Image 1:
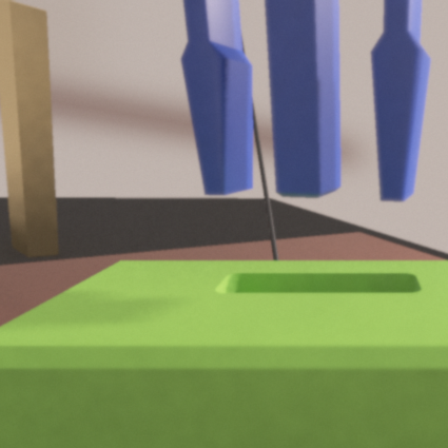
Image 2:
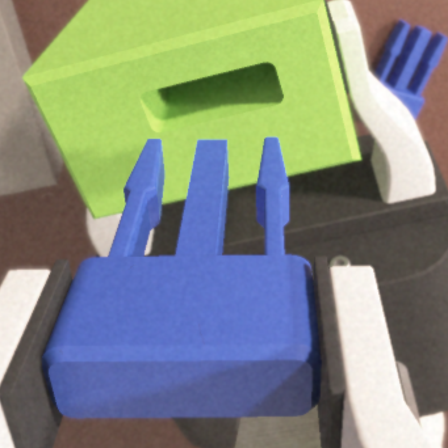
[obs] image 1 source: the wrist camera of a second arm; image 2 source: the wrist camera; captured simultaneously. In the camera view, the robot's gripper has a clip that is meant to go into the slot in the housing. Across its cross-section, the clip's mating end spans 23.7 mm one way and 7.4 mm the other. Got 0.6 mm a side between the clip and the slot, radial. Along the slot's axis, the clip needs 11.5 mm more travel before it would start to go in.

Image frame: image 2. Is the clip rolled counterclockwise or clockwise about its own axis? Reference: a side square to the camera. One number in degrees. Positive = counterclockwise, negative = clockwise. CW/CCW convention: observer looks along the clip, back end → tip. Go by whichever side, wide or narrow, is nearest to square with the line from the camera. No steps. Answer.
10

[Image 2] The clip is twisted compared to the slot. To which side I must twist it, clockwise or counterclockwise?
Counterclockwise

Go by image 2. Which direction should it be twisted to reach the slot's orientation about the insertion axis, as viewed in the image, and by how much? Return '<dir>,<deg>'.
counterclockwise,14

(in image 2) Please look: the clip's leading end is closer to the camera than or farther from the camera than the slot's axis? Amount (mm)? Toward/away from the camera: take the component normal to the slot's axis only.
Farther, 5 mm

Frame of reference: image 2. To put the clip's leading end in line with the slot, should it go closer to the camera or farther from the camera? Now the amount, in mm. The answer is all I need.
Closer, 5 mm

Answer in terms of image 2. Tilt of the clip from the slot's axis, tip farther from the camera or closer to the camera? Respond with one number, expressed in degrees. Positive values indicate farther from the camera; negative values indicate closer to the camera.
0

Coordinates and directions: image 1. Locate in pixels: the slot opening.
(320, 282)

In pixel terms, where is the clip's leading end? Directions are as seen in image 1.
(310, 193)

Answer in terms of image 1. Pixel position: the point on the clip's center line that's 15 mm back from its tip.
(305, 33)

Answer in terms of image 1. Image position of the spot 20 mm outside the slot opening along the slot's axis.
(315, 109)

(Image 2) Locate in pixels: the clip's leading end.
(213, 157)

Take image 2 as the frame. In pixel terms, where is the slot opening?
(211, 98)

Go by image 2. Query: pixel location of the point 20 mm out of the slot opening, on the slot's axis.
(201, 159)

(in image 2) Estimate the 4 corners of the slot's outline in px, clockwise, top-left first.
(137, 93), (273, 59), (285, 102), (153, 134)

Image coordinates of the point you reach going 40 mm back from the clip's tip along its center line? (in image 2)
(185, 364)

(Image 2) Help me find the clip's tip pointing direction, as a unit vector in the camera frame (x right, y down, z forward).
[0.01, -0.45, 0.89]

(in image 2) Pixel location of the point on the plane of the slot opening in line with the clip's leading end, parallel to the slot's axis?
(218, 123)

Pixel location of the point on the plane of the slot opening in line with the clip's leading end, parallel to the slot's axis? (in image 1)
(313, 295)
